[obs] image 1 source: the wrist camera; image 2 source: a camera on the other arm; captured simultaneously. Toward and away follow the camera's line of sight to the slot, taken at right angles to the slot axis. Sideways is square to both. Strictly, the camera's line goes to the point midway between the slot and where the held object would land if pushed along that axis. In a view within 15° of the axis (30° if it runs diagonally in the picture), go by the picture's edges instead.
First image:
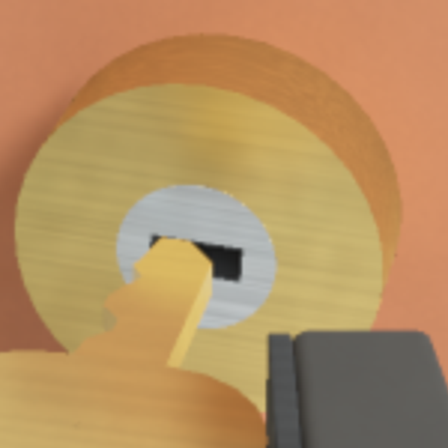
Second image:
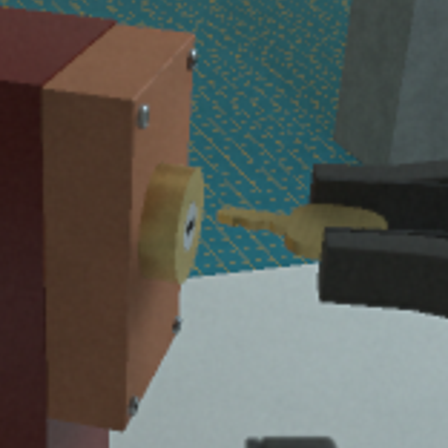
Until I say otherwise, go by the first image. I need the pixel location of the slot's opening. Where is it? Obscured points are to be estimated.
[195, 258]
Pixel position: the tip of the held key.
[175, 254]
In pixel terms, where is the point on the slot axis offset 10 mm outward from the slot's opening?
[166, 320]
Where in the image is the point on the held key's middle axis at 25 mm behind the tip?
[87, 434]
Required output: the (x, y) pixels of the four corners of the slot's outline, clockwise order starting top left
[150, 233], [243, 248], [240, 282], [149, 267]
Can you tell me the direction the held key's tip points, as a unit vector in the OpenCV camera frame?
[0.23, -0.52, 0.82]
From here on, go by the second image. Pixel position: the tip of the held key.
[217, 215]
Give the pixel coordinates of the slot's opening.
[190, 226]
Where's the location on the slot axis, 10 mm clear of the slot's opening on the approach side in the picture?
[227, 232]
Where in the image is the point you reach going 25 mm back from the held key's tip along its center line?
[313, 229]
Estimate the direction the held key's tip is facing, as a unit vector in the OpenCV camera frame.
[-0.96, -0.18, 0.19]
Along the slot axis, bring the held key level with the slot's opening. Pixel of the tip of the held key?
[190, 211]
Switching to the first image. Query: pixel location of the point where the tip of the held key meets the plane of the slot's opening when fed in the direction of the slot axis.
[196, 211]
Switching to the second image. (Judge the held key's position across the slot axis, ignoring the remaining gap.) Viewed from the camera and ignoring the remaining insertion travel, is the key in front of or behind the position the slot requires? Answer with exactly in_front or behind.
in_front
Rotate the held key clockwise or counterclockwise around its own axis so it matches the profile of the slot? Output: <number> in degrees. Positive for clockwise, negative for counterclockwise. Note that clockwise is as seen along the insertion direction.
+3
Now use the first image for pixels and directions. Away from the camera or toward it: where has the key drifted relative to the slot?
Toward it
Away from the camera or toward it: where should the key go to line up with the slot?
Away from it
